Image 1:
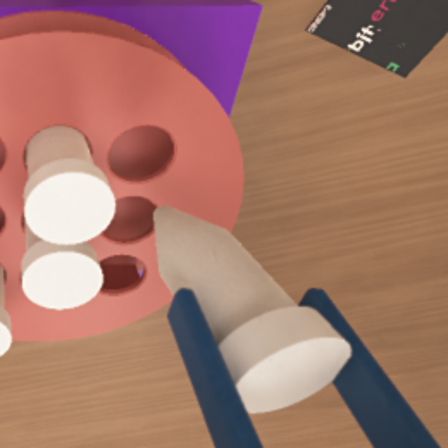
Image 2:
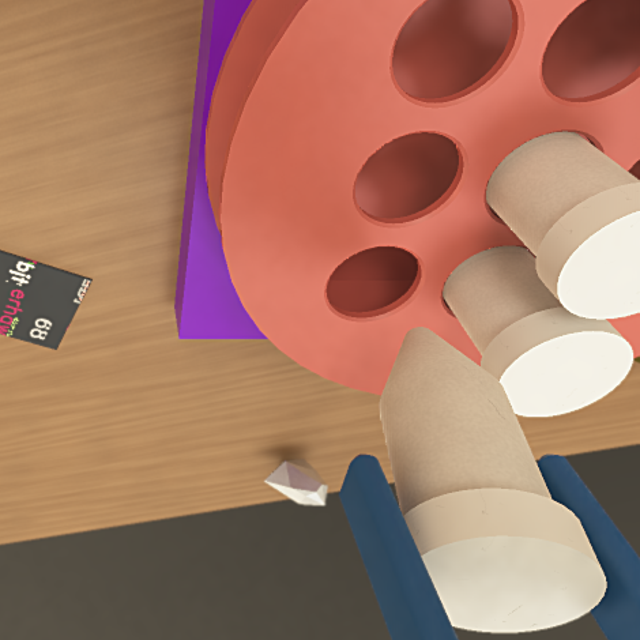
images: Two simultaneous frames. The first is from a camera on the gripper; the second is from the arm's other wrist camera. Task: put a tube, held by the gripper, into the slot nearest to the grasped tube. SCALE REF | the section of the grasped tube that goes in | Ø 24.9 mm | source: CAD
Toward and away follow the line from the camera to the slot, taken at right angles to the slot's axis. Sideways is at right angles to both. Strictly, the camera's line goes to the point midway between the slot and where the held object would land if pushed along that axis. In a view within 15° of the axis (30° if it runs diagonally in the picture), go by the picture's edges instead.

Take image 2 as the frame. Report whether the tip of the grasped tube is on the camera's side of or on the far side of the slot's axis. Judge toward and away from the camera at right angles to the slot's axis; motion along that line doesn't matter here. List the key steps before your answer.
Image 2: leading end at (418, 336), slot at (374, 285)
Image 1: leading end at (161, 212), slot at (141, 155)
Let g be the gap along the axis, d the offset away from image 2's camera, and s the offset to the right in image 2
s ≈ 3.4 mm
In image 2 it looks 15.5 mm out along the axis: 0.7 g + 0.71 d - 0.01 s = 15.5
In image 1 it looks 20.9 mm out along the axis: 0.58 g - 0.82 d + 0.04 s = 20.9
Solving: g = 27.9 mm, d = -5.6 mm
Answer: Camera's side
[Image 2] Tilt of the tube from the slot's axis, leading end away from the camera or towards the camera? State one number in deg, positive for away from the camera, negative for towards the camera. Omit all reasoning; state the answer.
7
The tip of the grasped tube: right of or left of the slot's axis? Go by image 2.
Right
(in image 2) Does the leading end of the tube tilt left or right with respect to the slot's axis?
Right
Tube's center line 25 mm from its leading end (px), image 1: (201, 263)
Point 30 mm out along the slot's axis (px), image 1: (165, 200)
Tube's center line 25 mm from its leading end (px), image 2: (443, 414)
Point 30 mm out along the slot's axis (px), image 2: (415, 361)
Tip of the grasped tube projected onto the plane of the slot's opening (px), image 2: (378, 267)
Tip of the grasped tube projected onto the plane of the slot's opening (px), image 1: (140, 169)
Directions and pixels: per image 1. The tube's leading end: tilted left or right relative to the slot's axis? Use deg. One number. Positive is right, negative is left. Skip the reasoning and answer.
-8
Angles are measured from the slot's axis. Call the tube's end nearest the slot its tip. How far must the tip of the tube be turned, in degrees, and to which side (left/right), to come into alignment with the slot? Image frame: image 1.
8 degrees, right
